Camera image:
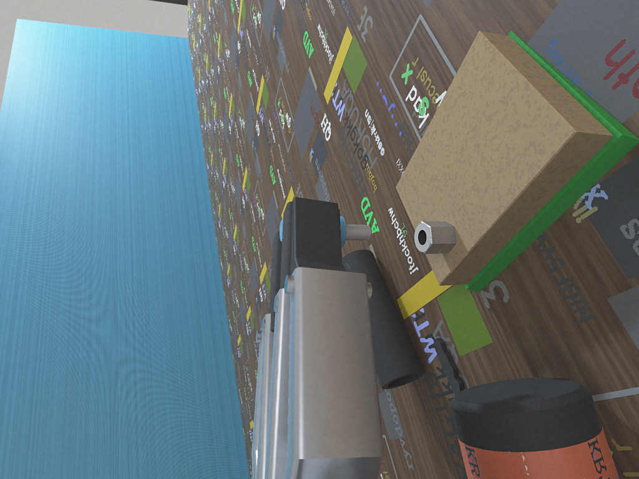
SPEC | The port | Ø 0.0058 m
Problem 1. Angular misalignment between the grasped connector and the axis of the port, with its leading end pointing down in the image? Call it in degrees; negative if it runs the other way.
1

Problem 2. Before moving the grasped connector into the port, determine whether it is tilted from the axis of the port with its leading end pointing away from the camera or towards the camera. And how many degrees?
Towards, 1 degree

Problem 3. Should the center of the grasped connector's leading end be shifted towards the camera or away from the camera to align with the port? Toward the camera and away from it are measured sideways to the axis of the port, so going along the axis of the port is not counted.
Away

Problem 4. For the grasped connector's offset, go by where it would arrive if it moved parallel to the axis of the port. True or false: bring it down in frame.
True

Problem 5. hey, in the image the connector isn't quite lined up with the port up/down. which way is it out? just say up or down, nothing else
up
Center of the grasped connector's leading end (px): (369, 232)
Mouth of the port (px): (422, 237)
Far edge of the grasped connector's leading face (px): (367, 232)
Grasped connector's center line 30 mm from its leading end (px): (287, 230)
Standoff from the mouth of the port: 23 mm
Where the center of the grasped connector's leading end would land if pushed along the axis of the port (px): (425, 232)
